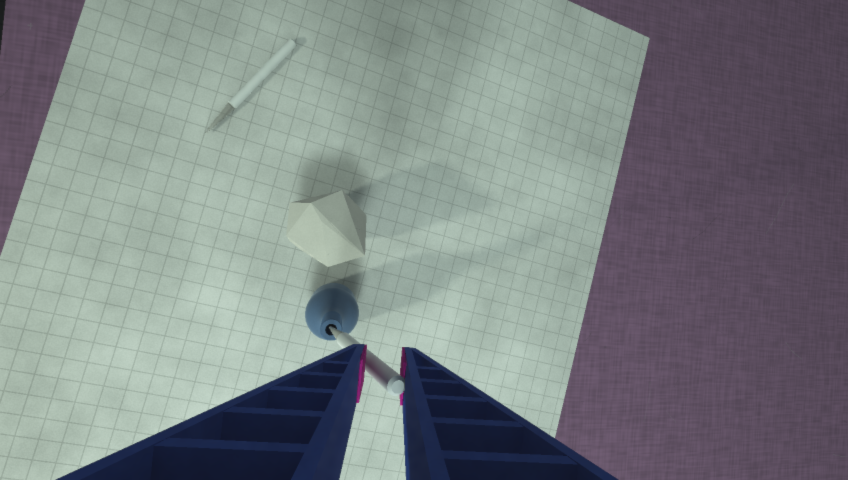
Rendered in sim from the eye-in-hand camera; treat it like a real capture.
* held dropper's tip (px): [330, 327]
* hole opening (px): [331, 329]
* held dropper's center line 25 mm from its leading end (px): [343, 338]
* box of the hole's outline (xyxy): [325, 323, 337, 335]
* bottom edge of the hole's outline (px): [331, 335]
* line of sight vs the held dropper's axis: 17°
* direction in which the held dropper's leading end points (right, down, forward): [-0.44, -0.02, 0.90]
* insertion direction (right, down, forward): [-0.22, 0.00, 0.98]
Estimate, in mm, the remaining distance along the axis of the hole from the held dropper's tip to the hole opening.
Hard to tell when looking along the axis: about 0 to 20 mm. A look from the side would help.
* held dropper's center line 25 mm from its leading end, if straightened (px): [329, 338]
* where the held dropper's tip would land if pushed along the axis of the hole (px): [330, 326]
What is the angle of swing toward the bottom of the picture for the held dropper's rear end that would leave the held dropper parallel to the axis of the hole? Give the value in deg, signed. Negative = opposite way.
-1
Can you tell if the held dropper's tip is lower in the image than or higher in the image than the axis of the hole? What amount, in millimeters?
1.6 mm higher
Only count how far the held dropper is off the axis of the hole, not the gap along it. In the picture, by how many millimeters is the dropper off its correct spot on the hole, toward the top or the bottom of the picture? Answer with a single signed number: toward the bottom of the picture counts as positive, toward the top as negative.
-1.6 mm
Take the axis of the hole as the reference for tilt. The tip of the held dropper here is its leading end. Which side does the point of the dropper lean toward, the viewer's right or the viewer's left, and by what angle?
The viewer's left, 14°
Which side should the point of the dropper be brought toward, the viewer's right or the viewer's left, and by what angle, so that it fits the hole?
The viewer's right, 14°
